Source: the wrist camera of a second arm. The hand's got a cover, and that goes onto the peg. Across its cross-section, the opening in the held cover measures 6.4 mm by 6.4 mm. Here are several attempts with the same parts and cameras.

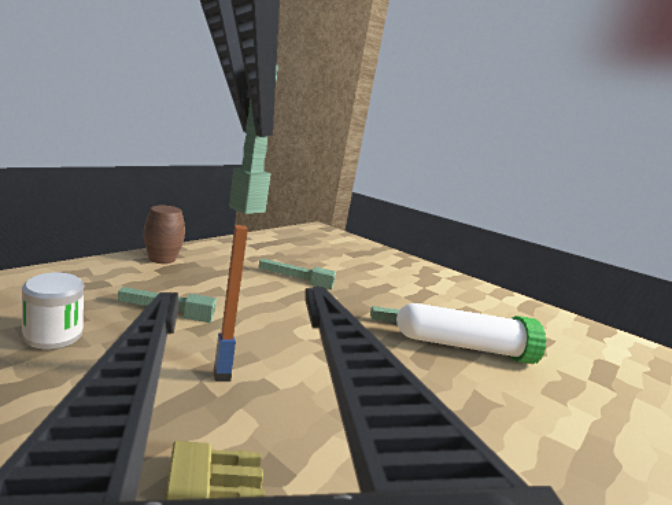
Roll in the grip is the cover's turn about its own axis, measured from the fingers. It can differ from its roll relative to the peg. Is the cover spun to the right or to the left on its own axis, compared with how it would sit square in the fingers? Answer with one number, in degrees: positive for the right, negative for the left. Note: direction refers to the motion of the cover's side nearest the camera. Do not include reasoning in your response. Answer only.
16

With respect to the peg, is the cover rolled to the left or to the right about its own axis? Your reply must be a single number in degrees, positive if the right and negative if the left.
27

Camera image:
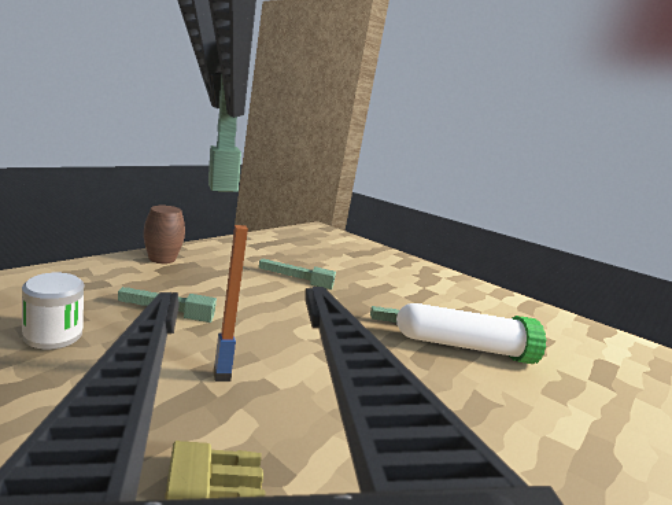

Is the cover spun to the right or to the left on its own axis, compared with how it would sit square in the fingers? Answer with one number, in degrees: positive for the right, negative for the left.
-19

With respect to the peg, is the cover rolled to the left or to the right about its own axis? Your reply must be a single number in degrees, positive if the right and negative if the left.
0

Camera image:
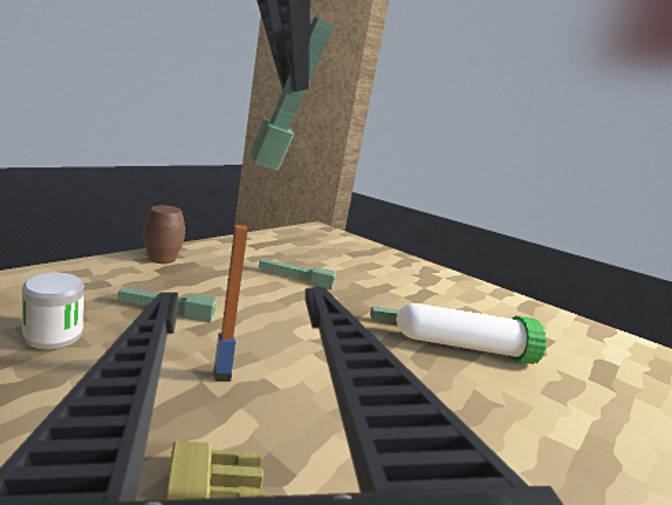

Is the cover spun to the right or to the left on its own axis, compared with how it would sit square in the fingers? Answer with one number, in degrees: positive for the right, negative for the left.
1

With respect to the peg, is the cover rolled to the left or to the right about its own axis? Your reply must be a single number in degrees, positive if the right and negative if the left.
0

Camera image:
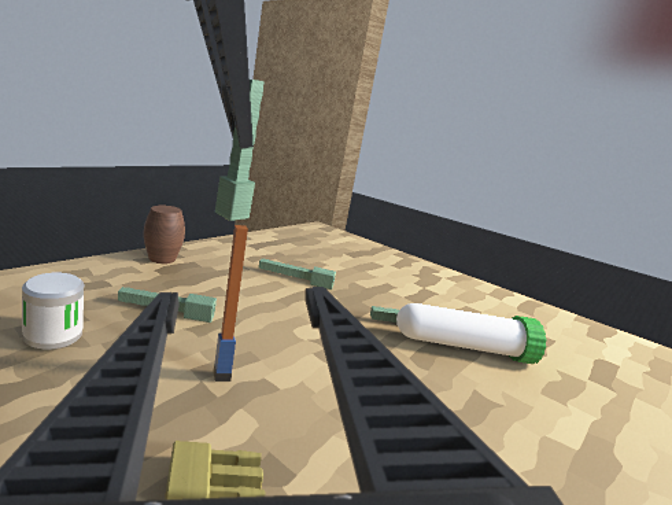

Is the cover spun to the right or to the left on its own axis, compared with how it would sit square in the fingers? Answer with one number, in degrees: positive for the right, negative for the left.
31

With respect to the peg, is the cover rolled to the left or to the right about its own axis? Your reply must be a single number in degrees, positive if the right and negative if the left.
30

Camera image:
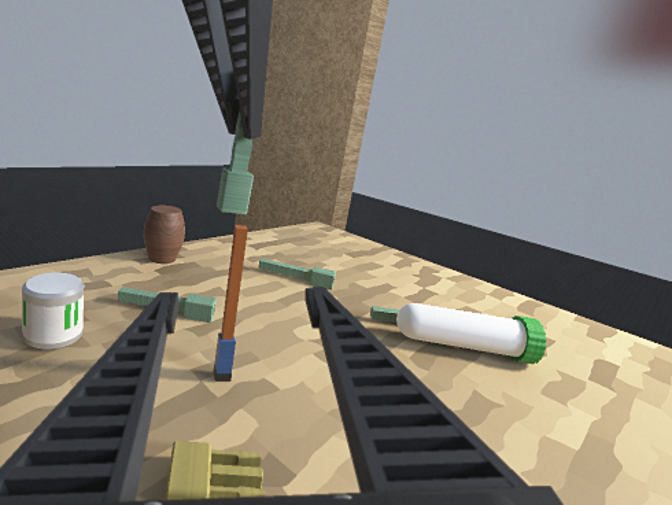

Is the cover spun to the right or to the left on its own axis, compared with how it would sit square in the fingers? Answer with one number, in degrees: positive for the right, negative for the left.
-18

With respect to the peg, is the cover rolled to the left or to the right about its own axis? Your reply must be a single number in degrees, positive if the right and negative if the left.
1

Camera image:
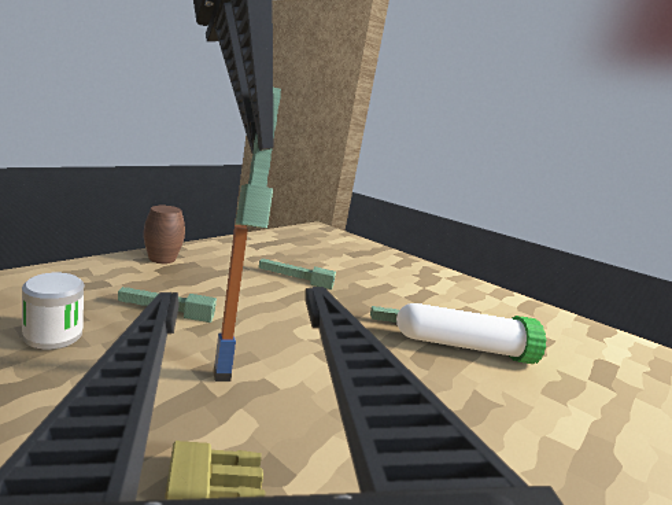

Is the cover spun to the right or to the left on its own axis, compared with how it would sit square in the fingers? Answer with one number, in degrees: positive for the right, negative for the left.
0

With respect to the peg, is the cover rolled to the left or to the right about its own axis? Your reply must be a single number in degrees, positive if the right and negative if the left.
-1

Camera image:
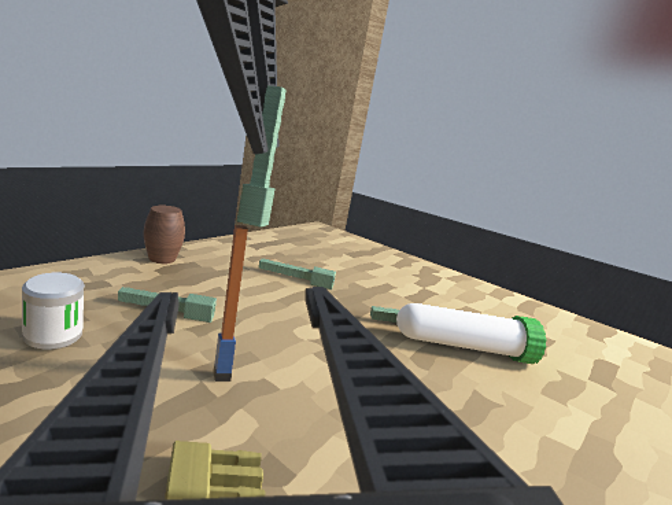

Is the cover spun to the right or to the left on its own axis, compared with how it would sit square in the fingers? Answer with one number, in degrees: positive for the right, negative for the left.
0

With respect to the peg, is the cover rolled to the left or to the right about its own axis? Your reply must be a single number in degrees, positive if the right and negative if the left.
-33

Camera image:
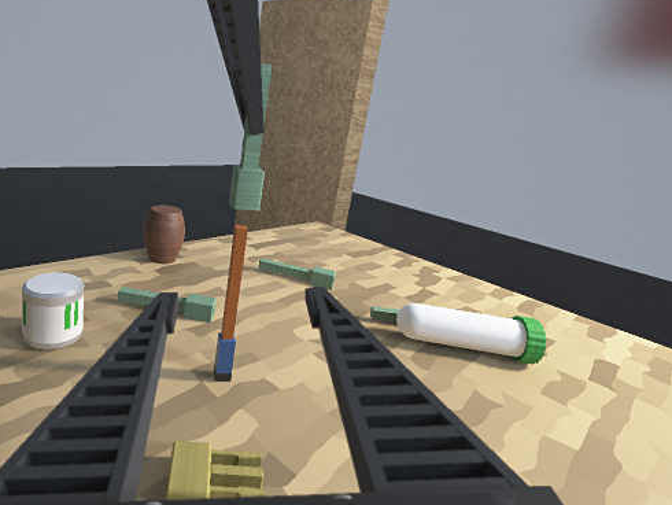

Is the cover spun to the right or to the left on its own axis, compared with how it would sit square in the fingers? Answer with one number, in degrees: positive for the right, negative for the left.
0

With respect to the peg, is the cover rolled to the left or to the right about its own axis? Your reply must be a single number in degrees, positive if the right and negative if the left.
0
